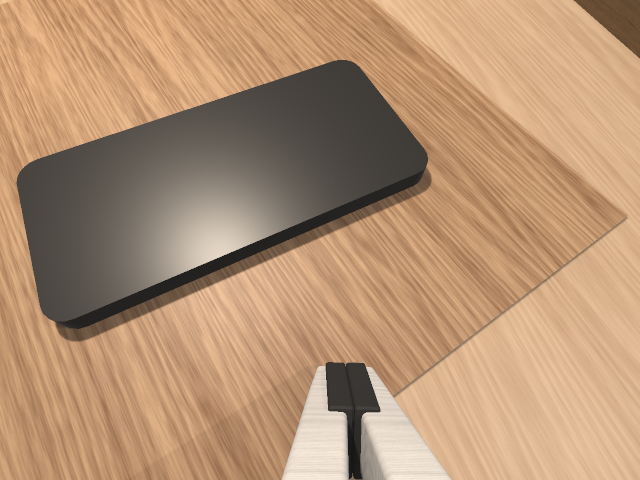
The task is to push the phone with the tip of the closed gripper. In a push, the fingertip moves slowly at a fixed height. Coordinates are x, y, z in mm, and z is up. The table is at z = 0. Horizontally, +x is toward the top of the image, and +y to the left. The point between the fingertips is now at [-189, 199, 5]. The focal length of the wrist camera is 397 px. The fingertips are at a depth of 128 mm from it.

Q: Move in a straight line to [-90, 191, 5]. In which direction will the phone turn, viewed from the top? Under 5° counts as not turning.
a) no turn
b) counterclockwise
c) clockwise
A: b

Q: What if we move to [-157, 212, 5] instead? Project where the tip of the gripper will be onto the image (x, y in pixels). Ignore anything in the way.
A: [304, 293]
